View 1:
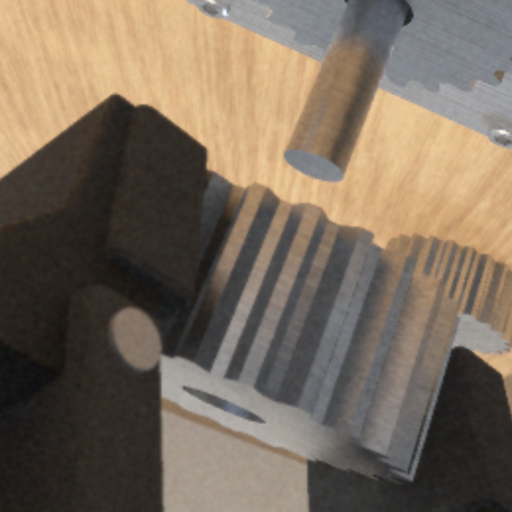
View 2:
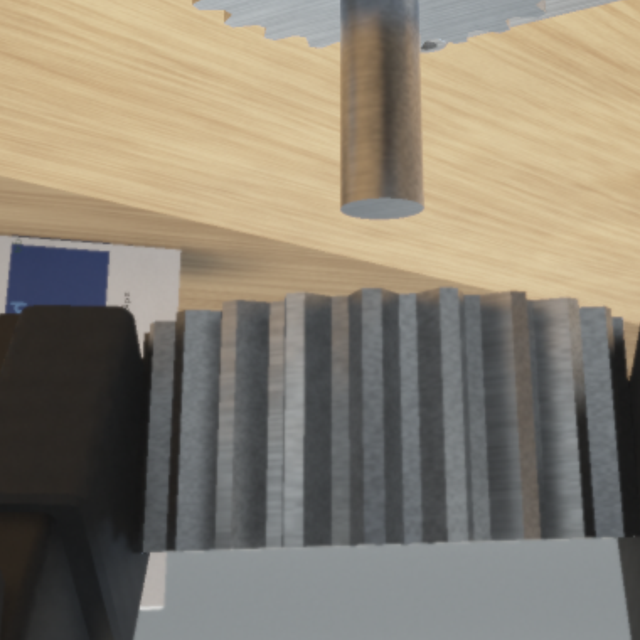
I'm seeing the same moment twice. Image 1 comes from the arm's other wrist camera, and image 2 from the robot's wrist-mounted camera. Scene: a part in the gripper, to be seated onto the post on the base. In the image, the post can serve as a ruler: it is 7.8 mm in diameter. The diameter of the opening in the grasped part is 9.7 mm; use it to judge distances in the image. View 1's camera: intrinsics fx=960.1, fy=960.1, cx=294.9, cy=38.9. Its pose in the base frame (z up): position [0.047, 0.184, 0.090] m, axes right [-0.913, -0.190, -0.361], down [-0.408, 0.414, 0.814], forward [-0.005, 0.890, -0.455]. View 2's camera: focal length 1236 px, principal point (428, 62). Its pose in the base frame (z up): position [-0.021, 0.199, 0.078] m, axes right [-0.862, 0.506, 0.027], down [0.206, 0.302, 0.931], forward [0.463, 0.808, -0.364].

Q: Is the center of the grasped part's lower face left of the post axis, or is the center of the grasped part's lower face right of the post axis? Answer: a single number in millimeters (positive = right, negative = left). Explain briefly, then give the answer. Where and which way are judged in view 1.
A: Leading end at (283, 254), post at (313, 166)
Gap along the axis ≈ 11.5 mm
Pushed straight on, it lands at (318, 166)
Its miss has a component of 4.9 px right
Scale that way ≈ 8.34 px/mm
Offset = 4.9 / 8.34 = 0.6 mm
So: 0.6
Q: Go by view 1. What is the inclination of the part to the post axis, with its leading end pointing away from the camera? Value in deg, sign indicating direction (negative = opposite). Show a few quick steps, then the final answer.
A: If it were straight, the part would be seen about 75° from end-on
It's seen about 75° from end-on
Its tail end leans 75 - 75 = 0°
So: 0
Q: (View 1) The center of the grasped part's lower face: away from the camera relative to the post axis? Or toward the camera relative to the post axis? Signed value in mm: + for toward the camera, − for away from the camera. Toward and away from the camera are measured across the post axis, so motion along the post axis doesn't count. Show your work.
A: View 1: leading end at (283, 254), post at (313, 166)
View 2: leading end at (385, 333), post at (382, 209)
Let g be the gap along the axis, d the offset away from view 1's camera, and s the offset to the right in view 1
s ≈ 0.6 mm
In view 1 it looks 10.6 mm out along the axis: 0.94 g + 0.35 d = 10.6
In view 2 it looks 0.2 mm across the axis (right is positive): 0.6 d + 0.8 s = 0.2
Solving: g = 11.5 mm, d = -0.5 mm
So: 0.5
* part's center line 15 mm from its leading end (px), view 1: (232, 382)
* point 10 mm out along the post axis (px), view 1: (283, 241)
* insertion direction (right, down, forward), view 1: [0.36, -0.81, 0.46]
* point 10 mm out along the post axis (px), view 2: (383, 318)
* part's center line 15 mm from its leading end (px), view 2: (389, 514)
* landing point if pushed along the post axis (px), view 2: (384, 207)
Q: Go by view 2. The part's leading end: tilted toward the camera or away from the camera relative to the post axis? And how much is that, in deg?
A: 0 deg
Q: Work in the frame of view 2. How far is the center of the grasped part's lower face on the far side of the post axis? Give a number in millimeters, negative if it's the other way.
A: -0.7
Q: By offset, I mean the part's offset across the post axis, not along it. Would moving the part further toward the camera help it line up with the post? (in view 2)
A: No
